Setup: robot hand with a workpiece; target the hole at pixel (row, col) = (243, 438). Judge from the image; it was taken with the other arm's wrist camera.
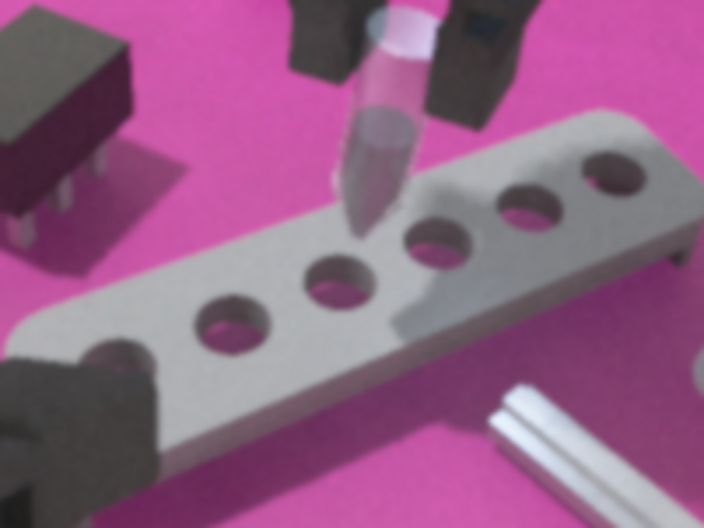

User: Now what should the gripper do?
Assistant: Tilt the workpiece's rear end 6 degrees left, pivoting on its lower end. Shift the workpiece 14.4 mm right and 20.1 mm farther from the camera. Then guide it straight in.
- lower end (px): (357, 234)
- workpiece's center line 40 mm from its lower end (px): (403, 50)
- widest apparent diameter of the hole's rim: 73 px
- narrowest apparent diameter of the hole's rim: 52 px
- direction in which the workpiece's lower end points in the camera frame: [-0.18, 0.78, 0.60]
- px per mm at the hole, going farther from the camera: 3.8
